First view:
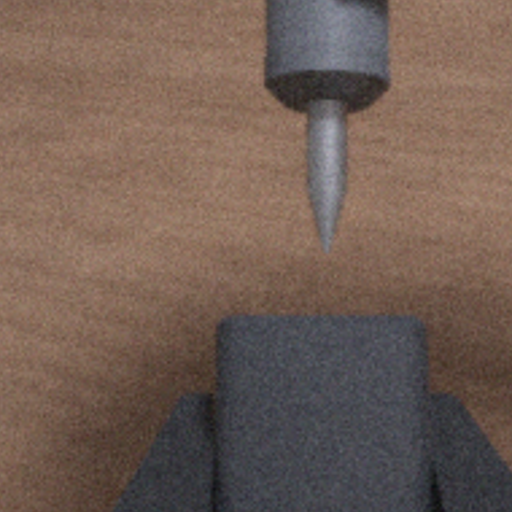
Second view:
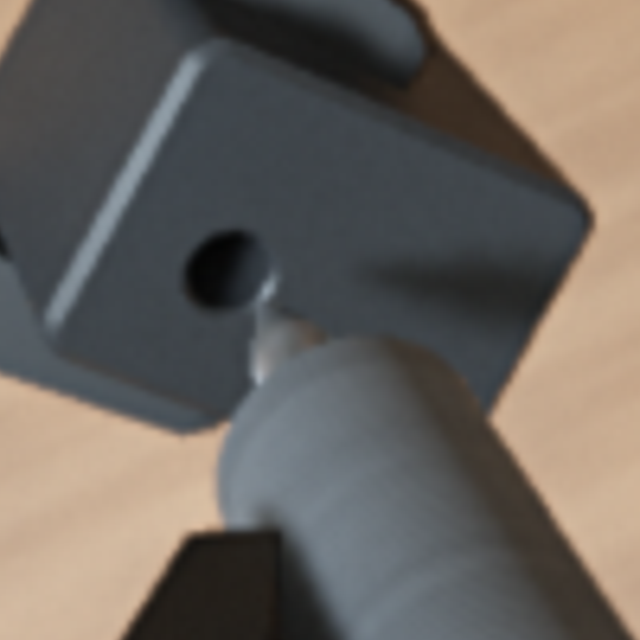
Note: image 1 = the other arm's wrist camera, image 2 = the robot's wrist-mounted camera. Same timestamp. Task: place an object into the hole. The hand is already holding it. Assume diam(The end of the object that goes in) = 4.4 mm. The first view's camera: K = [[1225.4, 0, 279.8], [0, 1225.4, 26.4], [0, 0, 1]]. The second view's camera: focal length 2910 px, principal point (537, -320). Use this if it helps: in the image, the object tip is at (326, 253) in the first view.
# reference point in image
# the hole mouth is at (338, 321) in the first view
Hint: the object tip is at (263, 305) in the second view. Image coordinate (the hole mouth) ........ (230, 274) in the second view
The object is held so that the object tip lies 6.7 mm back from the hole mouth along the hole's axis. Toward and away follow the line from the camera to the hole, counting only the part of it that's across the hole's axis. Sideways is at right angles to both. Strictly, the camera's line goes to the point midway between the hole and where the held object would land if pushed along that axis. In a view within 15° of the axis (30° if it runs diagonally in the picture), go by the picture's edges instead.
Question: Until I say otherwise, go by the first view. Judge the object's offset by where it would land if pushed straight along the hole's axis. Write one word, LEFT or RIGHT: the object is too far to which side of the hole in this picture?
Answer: LEFT
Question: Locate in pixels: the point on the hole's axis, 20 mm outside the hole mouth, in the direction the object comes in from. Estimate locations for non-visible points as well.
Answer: (335, 126)
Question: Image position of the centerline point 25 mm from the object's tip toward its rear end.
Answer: (327, 19)
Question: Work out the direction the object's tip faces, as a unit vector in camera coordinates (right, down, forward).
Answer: [-0.01, 0.95, -0.30]
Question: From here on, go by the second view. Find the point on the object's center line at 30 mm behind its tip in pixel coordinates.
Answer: (426, 600)
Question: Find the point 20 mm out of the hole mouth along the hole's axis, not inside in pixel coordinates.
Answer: (327, 441)
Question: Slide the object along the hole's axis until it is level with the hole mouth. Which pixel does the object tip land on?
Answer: (232, 254)
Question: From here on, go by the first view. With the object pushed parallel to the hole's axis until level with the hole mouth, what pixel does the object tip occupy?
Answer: (327, 321)
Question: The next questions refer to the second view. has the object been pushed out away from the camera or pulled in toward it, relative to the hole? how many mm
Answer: pulled in toward the camera, 1.0 mm
